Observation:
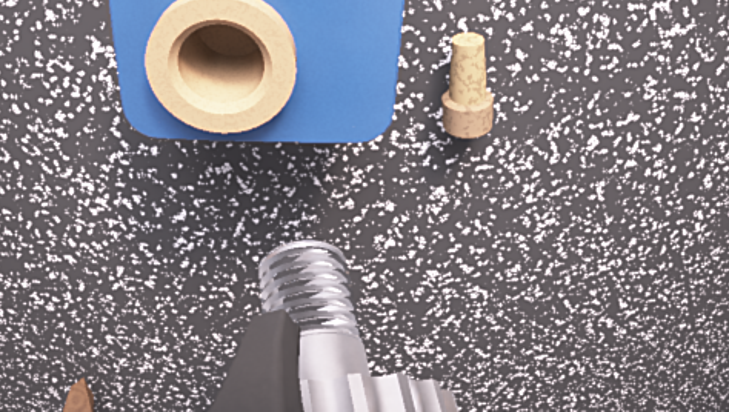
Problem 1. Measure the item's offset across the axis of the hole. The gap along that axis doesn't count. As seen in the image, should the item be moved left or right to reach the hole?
Left

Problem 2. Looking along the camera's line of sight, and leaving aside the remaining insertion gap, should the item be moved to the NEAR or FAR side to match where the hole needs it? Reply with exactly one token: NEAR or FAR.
NEAR

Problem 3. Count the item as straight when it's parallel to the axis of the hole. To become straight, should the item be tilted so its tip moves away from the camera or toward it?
It should be tilted so its tip moves away from the camera.

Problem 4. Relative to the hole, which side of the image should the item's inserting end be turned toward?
Right

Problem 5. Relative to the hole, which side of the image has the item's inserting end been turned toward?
Left

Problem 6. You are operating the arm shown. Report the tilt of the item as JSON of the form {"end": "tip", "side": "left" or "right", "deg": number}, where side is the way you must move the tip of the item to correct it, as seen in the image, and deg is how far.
{"end": "tip", "side": "right", "deg": 8}
